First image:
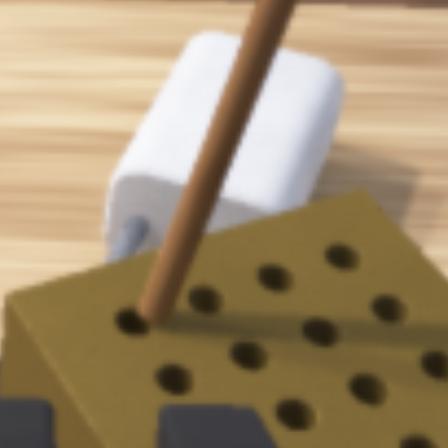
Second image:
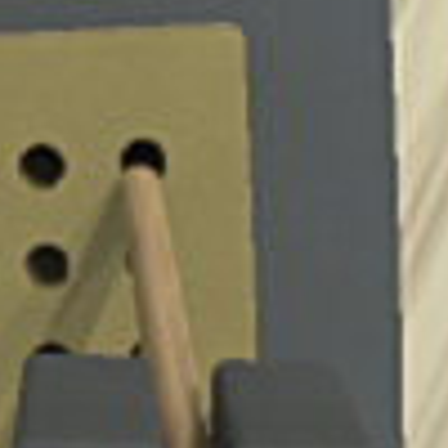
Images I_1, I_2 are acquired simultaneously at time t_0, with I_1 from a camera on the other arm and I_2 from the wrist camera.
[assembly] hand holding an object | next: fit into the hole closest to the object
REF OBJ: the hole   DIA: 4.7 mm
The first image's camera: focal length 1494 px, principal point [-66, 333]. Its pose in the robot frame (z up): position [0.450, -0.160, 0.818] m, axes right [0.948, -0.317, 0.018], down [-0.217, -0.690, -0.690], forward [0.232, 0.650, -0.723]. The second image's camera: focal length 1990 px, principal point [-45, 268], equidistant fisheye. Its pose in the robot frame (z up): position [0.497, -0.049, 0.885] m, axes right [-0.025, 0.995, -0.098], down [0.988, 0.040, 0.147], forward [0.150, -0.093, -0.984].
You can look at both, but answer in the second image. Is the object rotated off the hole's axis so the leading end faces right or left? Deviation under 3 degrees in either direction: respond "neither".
left
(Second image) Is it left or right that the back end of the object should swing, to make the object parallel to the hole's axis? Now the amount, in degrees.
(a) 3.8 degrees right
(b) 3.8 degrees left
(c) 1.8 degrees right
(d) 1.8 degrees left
b
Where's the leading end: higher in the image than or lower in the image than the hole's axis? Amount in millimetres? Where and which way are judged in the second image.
2.3 mm lower
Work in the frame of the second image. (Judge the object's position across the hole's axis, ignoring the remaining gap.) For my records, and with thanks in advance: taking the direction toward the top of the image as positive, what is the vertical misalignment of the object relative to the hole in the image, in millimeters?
-2.3 mm
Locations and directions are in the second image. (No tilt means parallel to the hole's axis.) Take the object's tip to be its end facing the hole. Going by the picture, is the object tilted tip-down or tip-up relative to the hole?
tip-up
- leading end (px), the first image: [154, 312]
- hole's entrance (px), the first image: [135, 321]
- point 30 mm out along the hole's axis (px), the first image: [168, 124]
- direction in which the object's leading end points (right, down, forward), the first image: [-0.22, 0.77, 0.60]
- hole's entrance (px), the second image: [142, 162]
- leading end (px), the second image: [138, 186]
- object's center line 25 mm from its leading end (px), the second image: [155, 284]
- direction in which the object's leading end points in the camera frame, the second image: [0.03, -0.38, 0.92]
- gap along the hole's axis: 1.0 mm
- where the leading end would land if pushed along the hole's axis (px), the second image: [138, 185]
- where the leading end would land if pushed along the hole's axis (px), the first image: [153, 318]
